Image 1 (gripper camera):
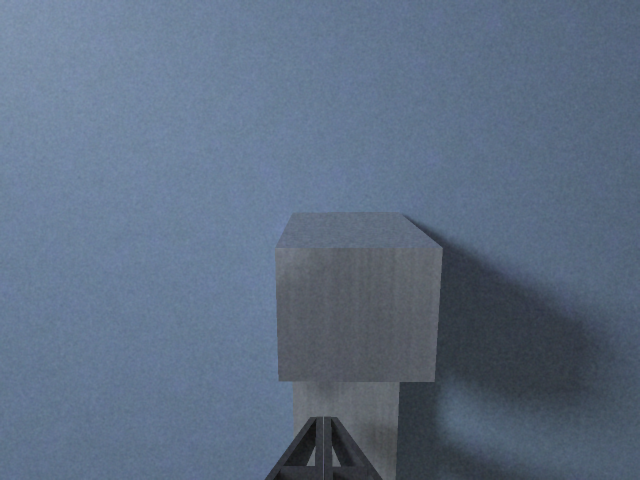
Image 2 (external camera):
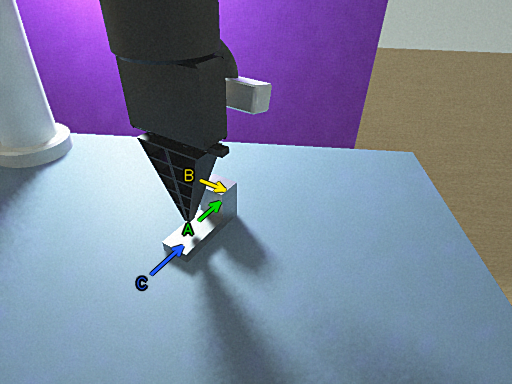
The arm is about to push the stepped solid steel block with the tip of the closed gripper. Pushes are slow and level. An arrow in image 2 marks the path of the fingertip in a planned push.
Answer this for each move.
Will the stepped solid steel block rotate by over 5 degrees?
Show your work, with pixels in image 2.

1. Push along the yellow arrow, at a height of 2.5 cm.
Center of mass: [210, 212]
Path: [201, 180] to [224, 189]
Looking along the push, its line passes 2.6 cm left of the center of mass.
Pushing on the left turns it clockwise.
Answer: Yes
